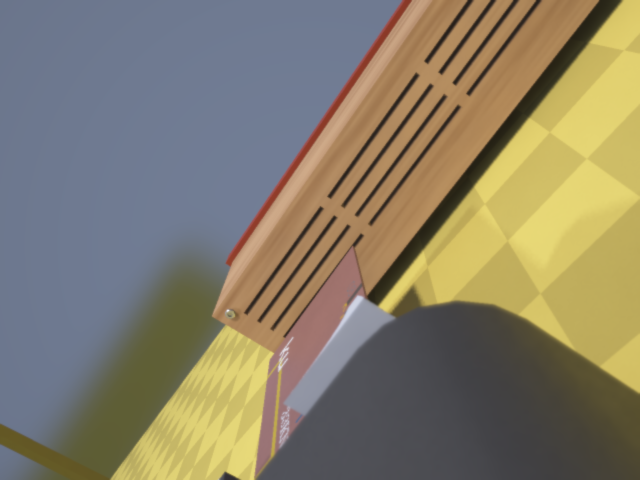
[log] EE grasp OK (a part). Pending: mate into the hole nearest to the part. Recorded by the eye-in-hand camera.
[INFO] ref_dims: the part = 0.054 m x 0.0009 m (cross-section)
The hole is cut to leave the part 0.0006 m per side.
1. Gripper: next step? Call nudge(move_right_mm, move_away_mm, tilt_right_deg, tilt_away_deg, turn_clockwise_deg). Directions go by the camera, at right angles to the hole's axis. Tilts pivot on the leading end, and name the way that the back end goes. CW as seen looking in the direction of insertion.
nudge(-0.4, -0.3, 0, 0, 1)

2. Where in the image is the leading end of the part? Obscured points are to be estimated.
x=310, y=305

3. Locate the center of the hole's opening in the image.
x=309, y=279

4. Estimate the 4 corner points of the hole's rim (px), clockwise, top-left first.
x=346, y=224, x=351, y=227, x=274, y=330, x=270, y=328

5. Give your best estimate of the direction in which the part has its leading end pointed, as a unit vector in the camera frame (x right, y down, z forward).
[-0.01, -0.32, 0.95]

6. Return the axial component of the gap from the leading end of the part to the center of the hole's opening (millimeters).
23.5 mm

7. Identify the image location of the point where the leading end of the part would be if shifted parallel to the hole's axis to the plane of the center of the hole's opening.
x=310, y=280

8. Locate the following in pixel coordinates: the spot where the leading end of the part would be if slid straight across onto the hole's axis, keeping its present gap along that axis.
x=309, y=304

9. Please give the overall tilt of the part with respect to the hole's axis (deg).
0°
